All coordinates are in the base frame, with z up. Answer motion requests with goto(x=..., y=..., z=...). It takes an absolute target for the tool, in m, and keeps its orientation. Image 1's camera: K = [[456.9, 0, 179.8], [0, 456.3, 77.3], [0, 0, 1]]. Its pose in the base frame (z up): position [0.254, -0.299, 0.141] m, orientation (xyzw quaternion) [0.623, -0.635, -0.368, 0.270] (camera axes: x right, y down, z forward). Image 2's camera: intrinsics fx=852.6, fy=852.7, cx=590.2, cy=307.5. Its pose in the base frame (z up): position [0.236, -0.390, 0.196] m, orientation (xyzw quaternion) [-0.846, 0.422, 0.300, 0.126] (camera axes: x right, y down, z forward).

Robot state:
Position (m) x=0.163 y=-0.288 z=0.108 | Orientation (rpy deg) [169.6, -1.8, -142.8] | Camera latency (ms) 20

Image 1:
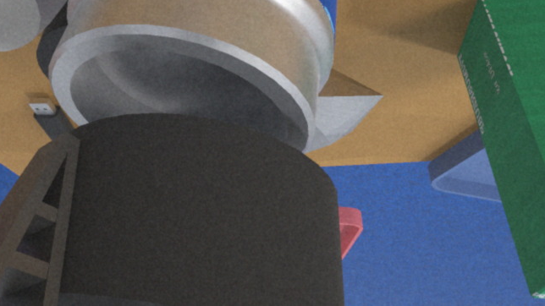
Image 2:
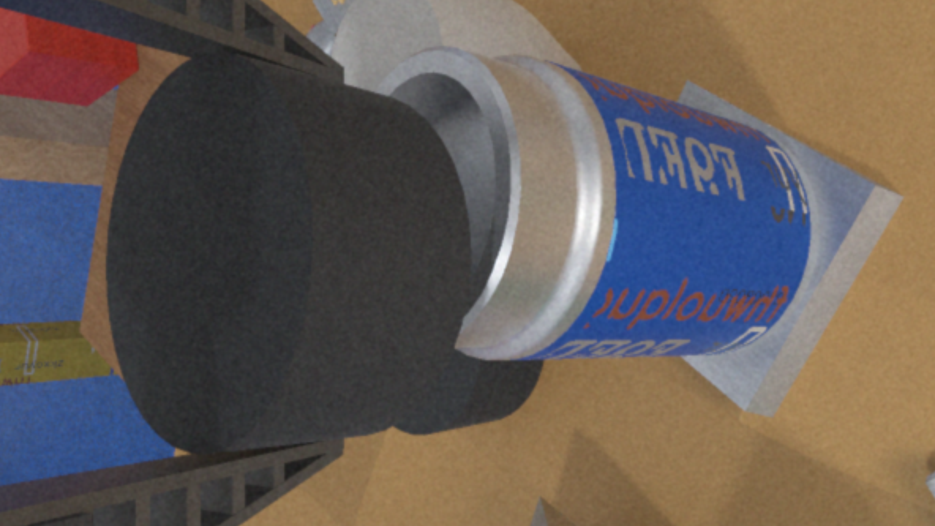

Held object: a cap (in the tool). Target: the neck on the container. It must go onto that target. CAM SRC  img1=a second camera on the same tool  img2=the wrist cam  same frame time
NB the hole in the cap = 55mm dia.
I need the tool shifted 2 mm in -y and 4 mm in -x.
goto(x=0.159, y=-0.290, z=0.108)
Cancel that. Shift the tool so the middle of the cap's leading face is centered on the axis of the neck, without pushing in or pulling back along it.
goto(x=0.176, y=-0.284, z=0.108)
